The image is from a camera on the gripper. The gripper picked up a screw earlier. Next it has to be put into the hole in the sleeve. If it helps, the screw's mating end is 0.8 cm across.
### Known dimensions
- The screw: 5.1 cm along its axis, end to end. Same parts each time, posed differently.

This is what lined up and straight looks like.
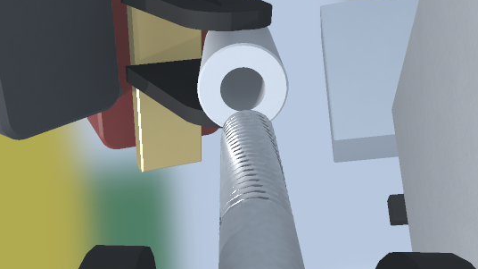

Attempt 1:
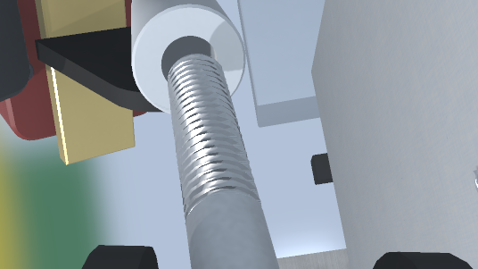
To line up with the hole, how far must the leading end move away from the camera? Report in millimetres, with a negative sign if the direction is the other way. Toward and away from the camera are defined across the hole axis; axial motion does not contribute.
0.1
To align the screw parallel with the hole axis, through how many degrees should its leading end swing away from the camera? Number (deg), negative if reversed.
11.0
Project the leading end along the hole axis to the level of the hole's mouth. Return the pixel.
(190,63)
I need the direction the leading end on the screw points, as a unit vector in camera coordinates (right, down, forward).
[-0.12, -0.67, 0.73]

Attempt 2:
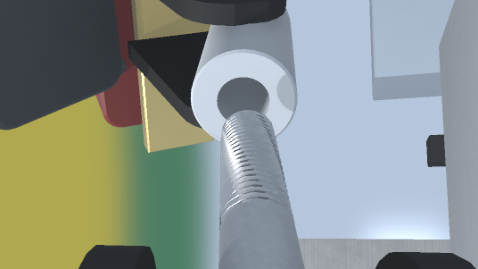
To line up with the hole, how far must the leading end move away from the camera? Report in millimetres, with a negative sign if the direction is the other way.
-1.3
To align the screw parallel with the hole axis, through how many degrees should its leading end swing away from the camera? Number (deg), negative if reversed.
-8.1
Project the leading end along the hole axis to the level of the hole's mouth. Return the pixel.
(249,109)
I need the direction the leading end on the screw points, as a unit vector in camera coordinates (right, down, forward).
[0.03, -0.46, 0.89]

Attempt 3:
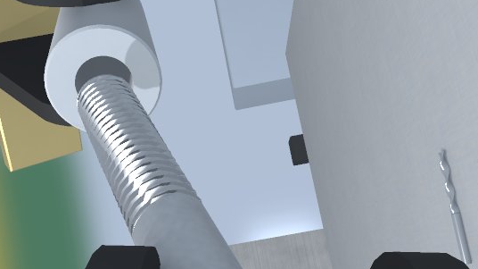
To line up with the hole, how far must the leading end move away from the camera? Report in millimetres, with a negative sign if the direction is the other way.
0.2
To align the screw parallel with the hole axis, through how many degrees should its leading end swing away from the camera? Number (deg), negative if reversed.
4.6
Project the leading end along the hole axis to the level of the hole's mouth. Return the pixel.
(104,82)
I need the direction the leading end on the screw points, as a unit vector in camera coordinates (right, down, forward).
[-0.39, -0.58, 0.72]
